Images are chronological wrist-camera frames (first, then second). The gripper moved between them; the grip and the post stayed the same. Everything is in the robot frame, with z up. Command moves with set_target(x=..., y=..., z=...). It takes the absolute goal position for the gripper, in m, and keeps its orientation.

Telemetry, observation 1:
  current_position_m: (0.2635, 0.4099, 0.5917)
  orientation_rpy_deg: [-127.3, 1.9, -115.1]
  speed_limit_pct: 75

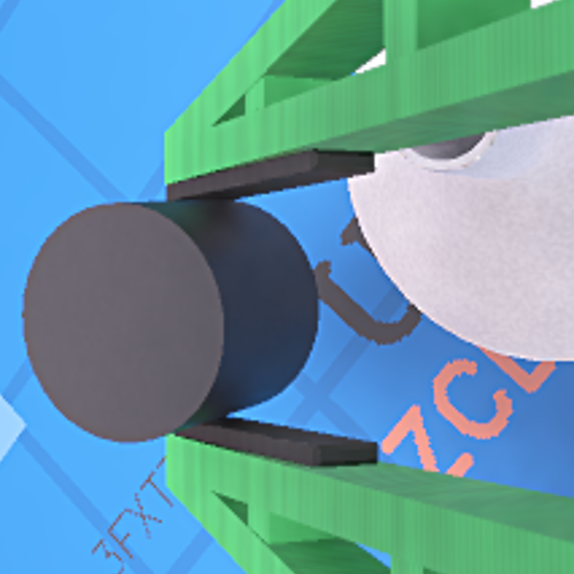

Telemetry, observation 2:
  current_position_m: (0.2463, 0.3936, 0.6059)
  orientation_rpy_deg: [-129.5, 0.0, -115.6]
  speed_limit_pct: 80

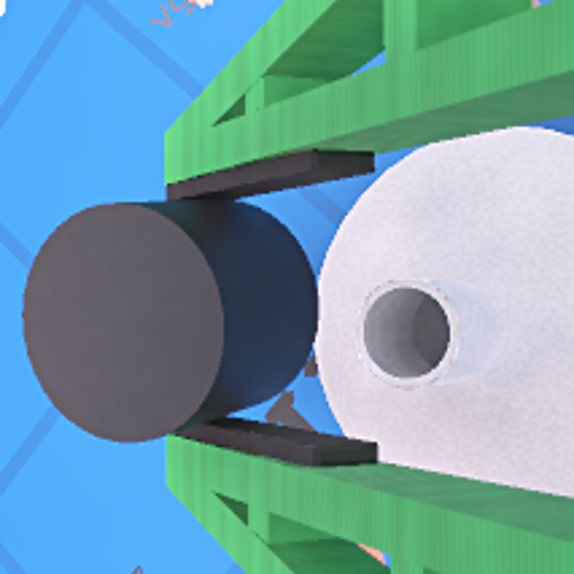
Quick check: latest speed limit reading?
80%
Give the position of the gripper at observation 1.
(0.2635, 0.4099, 0.5917)
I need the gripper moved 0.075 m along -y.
set_target(x=0.2463, y=0.3186, z=0.6059)
